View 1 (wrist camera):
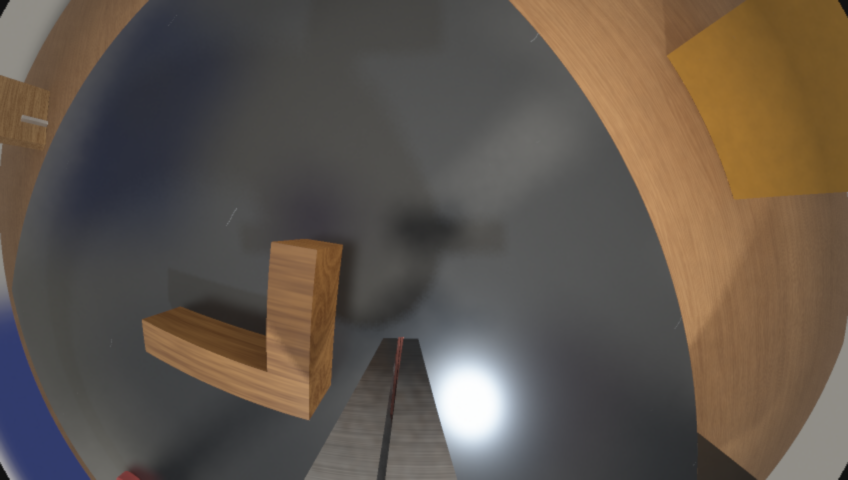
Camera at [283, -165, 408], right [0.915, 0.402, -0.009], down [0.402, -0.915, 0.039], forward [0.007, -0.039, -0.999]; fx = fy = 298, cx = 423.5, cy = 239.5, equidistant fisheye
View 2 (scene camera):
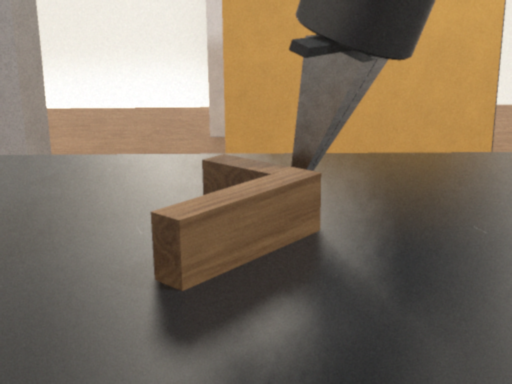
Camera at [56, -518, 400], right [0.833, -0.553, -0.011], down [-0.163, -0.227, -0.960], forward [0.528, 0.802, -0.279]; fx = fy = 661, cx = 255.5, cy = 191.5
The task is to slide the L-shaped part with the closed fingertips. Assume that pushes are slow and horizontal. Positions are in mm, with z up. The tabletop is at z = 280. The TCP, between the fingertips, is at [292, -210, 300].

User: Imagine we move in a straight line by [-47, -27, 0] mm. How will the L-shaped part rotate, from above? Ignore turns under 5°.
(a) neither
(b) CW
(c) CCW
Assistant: a

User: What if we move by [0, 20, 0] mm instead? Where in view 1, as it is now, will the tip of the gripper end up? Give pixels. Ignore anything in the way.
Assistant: [421, 300]

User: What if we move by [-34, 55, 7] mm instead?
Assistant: [371, 173]

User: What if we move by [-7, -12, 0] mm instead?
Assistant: [375, 361]

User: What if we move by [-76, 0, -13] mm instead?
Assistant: [254, 260]
